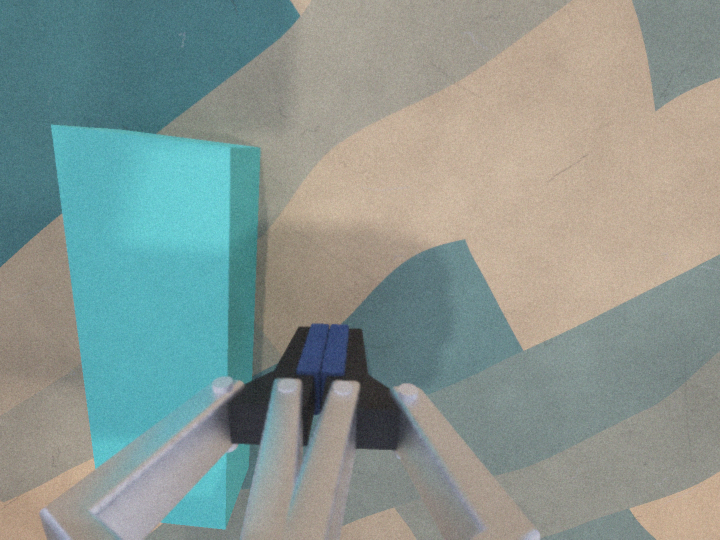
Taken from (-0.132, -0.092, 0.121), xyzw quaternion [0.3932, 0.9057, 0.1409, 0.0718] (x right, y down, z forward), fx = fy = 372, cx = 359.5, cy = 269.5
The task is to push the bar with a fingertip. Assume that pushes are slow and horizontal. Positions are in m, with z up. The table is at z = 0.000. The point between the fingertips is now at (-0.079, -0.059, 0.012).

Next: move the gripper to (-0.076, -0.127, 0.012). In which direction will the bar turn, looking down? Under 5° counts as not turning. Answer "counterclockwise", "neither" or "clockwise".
counterclockwise

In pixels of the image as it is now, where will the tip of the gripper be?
(151, 208)
